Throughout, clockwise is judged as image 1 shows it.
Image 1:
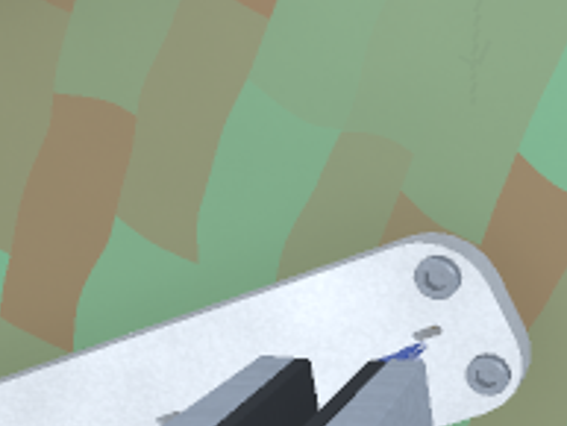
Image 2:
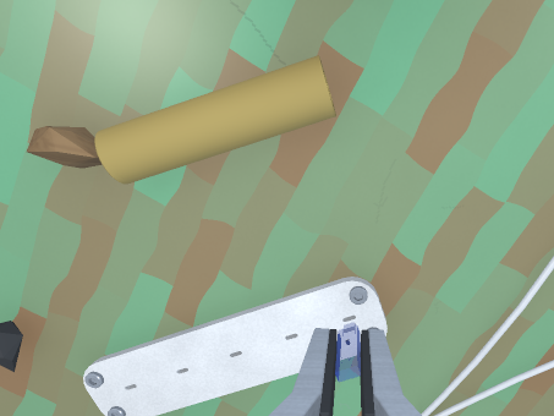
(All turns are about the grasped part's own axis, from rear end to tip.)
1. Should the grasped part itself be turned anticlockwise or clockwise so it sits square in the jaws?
clockwise

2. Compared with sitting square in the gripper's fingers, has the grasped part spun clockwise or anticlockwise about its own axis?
anticlockwise
